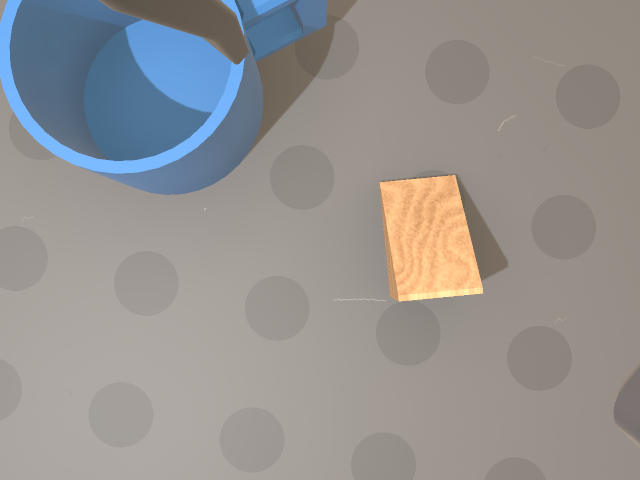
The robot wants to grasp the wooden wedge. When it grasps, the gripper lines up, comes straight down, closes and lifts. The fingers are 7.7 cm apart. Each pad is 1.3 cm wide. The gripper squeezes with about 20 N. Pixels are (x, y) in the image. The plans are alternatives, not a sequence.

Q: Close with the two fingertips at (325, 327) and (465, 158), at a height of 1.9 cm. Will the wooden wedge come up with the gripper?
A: No.

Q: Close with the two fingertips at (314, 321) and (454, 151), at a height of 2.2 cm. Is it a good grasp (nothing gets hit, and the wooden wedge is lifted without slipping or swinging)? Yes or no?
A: No
